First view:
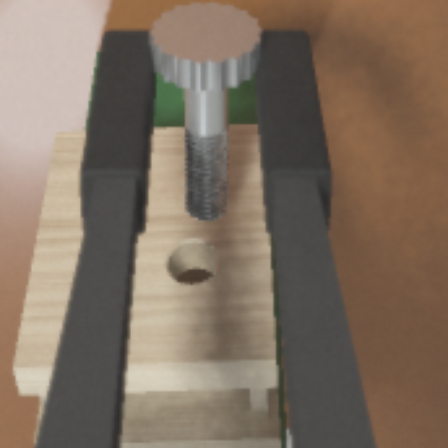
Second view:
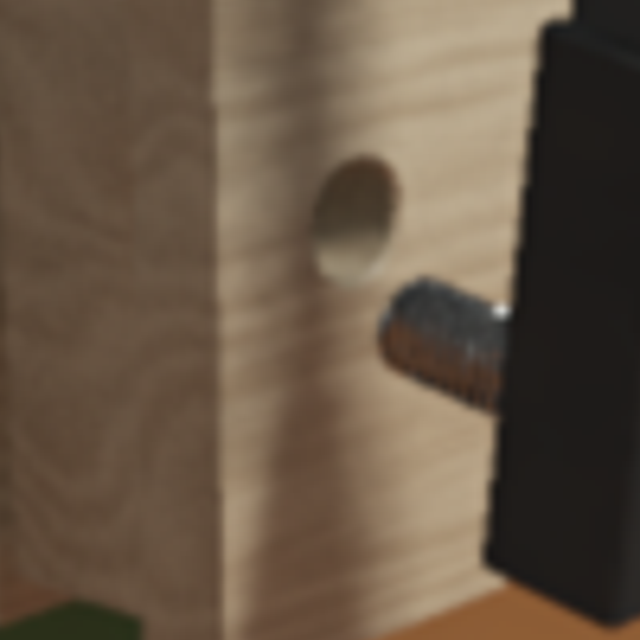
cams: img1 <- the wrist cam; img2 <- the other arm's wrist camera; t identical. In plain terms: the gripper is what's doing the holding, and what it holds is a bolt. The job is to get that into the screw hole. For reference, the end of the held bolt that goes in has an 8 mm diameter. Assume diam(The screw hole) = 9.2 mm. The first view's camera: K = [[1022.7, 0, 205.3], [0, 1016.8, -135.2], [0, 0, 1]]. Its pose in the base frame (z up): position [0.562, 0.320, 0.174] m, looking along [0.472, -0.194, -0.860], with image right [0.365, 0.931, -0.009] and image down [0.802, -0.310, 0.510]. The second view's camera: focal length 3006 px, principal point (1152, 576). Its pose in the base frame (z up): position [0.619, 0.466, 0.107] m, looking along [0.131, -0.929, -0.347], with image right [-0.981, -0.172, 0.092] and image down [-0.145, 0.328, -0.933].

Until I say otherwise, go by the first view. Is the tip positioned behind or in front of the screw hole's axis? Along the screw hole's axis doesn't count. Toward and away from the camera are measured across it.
behind

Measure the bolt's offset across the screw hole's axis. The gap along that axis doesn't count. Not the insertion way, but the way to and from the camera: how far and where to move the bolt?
5.5 mm closer to the camera

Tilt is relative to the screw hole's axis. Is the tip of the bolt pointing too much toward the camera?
Yes
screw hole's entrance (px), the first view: (192, 261)
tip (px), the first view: (206, 207)
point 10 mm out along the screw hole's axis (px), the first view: (188, 224)
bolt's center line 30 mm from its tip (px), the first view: (206, 74)
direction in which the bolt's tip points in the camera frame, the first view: [0.00, 0.92, 0.40]
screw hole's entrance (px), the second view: (359, 220)
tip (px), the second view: (411, 323)
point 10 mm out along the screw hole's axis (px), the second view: (464, 246)
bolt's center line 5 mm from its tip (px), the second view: (461, 346)
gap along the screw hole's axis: 7.7 mm
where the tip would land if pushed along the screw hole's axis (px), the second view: (331, 303)
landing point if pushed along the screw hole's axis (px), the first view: (208, 234)
